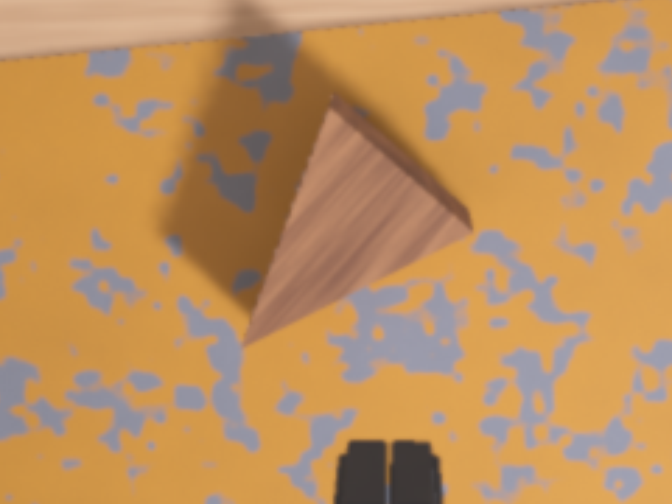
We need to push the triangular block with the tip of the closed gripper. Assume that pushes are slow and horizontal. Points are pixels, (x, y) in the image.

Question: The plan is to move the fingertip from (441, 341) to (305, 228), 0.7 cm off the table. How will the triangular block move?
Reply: It slides, and turns clockwise by about 30° (seen from above).

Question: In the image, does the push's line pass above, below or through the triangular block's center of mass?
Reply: Below it

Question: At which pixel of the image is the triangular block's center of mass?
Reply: (349, 219)
